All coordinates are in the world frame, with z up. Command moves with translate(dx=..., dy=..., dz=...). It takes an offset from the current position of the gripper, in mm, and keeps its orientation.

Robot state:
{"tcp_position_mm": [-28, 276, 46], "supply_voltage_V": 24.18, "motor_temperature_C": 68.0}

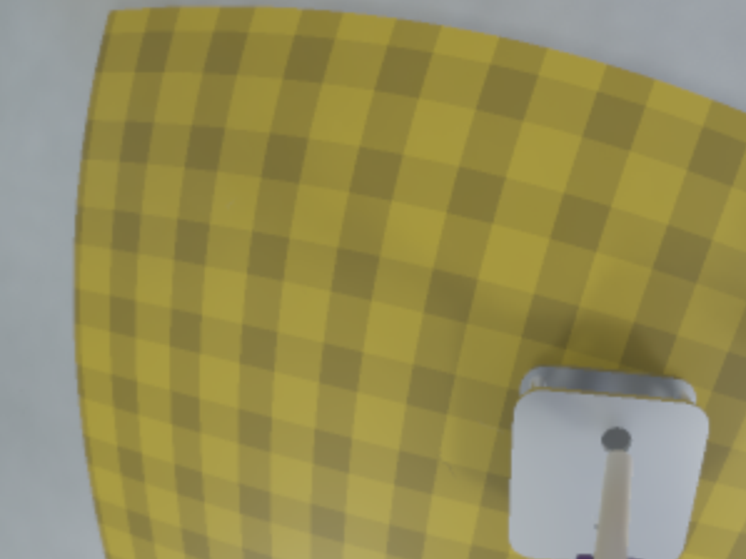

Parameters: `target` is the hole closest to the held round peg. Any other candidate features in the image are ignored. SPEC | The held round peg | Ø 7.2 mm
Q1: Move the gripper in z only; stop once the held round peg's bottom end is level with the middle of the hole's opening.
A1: translate(dx=0, dy=0, dz=-11)
